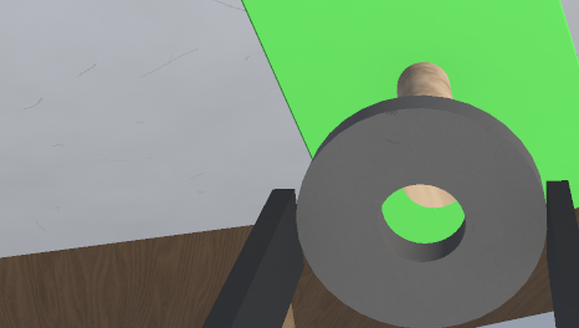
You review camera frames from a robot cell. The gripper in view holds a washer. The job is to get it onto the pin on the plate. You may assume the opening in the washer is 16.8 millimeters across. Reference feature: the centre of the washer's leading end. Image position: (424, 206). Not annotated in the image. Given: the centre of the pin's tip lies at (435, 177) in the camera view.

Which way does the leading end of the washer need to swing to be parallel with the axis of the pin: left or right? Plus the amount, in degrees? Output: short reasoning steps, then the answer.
Leading end at (424, 206)
10 mm back along its center line: (420, 234)
If it were straight, that would be at (426, 233)
The difference has a component of 6.4 px left
At about 5.41 px/mm, that's 6.4 / 5.41 = 1.2 mm
Its back end leans asin(1.2 / 10) = 7° that way, so its leading end points right
Final answer: Left, 7 deg
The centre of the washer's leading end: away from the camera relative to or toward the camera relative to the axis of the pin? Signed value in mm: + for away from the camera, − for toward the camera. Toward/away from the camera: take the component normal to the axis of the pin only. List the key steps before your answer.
Leading end at (424, 206), pin at (435, 177)
Gap along the axis ≈ 6.6 mm
Pushed straight on, it lands at (422, 190)
Its miss has a component of 11.2 px away from the camera
Scale that way ≈ 4.36 px/mm
Offset = 11.2 / 4.36 = 2.6 mm
Final answer: +2.6
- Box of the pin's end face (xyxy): [401, 146, 469, 207]
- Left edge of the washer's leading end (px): (305, 214)
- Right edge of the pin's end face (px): (469, 172)
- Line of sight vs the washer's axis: 30 deg
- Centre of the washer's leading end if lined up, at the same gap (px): (437, 193)
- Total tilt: 7 deg
